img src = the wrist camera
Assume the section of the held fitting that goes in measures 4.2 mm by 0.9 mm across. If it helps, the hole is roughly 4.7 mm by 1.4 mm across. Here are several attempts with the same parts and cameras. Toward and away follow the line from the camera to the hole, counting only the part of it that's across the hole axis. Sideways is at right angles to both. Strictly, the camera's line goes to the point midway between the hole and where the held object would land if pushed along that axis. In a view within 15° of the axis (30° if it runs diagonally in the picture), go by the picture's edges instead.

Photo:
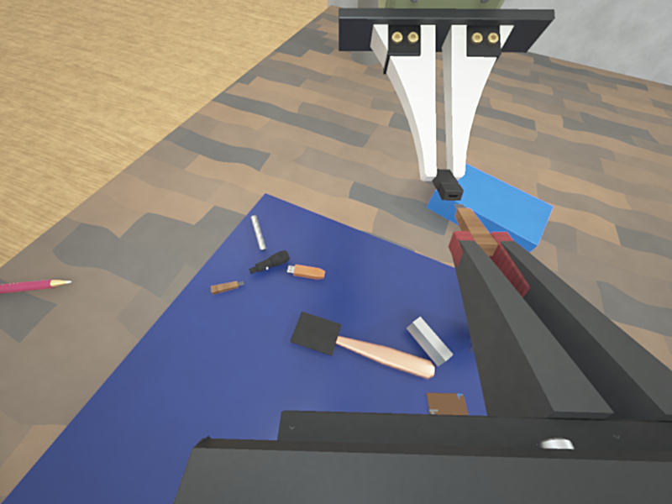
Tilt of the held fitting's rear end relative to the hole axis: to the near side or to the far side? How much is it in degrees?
0°
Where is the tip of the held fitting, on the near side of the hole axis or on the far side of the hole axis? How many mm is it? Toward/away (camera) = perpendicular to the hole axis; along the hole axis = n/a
0 mm
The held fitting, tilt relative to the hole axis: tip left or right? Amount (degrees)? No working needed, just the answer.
0°
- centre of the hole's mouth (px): [453, 196]
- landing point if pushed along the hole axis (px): [453, 196]

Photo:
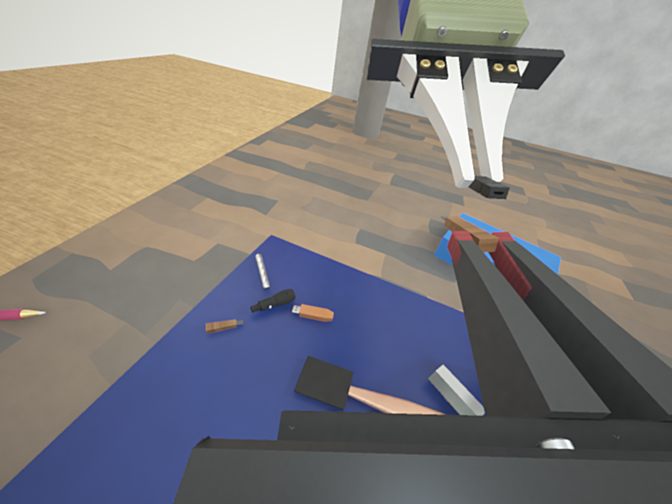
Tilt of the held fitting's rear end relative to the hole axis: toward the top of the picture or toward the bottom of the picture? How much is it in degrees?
0°
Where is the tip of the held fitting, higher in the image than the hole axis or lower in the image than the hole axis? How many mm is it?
lower, 11 mm
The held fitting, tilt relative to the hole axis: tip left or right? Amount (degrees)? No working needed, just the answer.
left, 10°
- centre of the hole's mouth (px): [498, 193]
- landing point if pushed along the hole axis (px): [444, 216]

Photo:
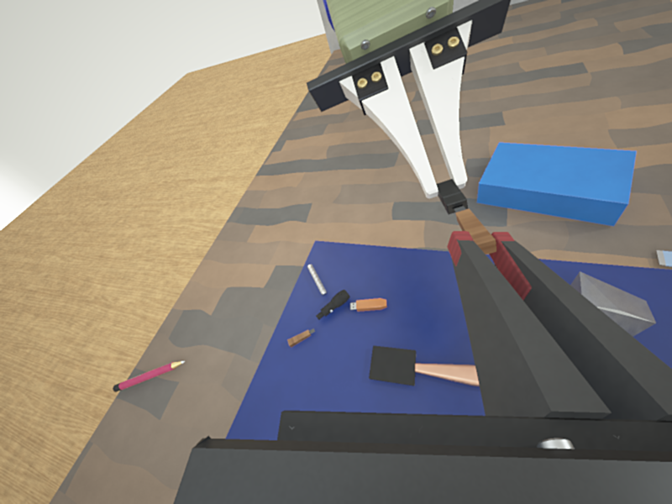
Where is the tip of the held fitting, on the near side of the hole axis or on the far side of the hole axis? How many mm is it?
0 mm
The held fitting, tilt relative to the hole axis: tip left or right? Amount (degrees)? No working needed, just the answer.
0°
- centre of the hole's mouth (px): [457, 207]
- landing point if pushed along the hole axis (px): [457, 206]
